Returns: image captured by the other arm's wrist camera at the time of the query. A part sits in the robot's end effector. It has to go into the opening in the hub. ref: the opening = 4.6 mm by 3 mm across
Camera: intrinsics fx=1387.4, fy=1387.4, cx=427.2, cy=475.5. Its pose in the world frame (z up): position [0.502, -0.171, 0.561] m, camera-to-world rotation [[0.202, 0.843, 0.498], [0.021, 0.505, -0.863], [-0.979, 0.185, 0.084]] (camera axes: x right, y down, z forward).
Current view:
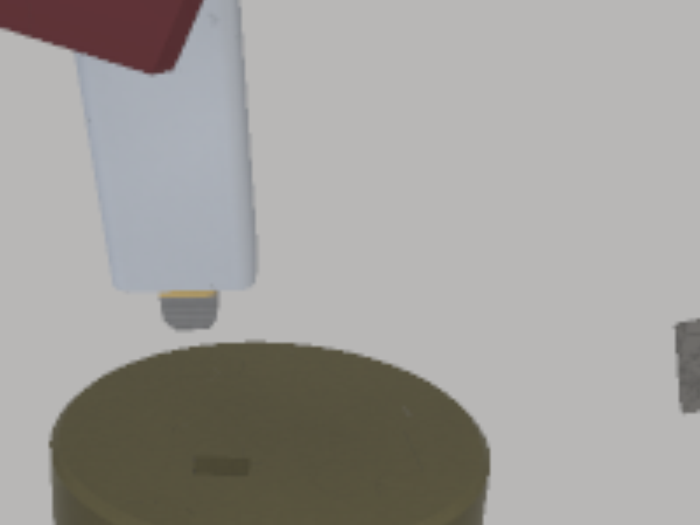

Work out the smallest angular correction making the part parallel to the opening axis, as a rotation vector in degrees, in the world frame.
[-5, -4, 15]
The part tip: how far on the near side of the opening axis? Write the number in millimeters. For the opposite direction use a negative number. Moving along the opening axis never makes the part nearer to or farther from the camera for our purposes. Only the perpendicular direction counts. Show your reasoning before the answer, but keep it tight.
Tip at x=192, y=323, opening at x=221, y=466
Gap along the axis ≈ 13.1 mm
Pushed straight in, it lands at x=191, y=469
Its miss has a component of 3.4 px to the near side
Scale that way ≈ 6.13 px/mm
Offset = 3.4 / 6.13 = 0.6 mm
=> 0.6
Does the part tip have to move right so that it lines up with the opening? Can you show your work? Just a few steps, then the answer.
Tip at x=192, y=323, opening at x=221, y=466
Gap along the axis ≈ 13.1 mm
Pushed straight in, it lands at x=191, y=469
Its miss has a component of 30.4 px left
Scale that way ≈ 12.3 px/mm
Offset = 30.4 / 12.3 = 2.5 mm
=> yes
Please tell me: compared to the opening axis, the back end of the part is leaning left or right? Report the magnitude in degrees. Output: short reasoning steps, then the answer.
Tip at x=192, y=323
20 mm back along its center line: x=165, y=92
If it were straight, that would be at x=195, y=61
The difference has a component of 27.5 px left
At about 14.86 px/mm, that's 27.5 / 14.86 = 1.9 mm
Its back end leans asin(1.9 / 20) = 5° that way, so its tip points right
=> 5° left
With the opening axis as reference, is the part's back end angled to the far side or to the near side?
near side
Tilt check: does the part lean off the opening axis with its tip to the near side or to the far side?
far side
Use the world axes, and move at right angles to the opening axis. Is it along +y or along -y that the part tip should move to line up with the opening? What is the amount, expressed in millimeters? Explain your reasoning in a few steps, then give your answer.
Move right ≈ 2.5 mm, along [0.29, -0.11, -0.95]
Move to the far side ≈ 0.6 mm, along [-0.03, -0.99, 0.10]
y: 2.5 × -0.11 + 0.6 × -0.99 = -0.9 mm
=> 0.9 mm -y
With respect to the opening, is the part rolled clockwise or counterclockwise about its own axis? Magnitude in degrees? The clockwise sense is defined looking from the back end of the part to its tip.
Unclear from this view: somewhere between 21° clockwise and 10° counterclockwise. A closer look or another angle would help.
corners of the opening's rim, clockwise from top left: x=195, y=456, x=250, y=458, x=248, y=476, x=192, y=474
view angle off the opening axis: 60°
